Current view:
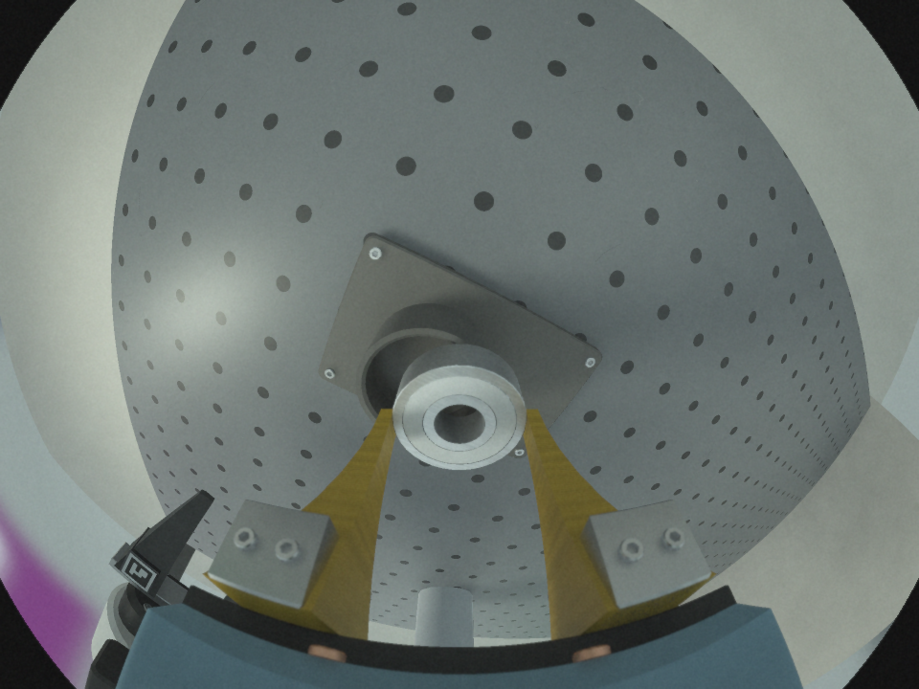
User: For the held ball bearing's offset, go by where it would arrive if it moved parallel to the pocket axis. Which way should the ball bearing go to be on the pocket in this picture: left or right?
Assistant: left
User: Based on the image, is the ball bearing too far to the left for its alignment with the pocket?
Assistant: No
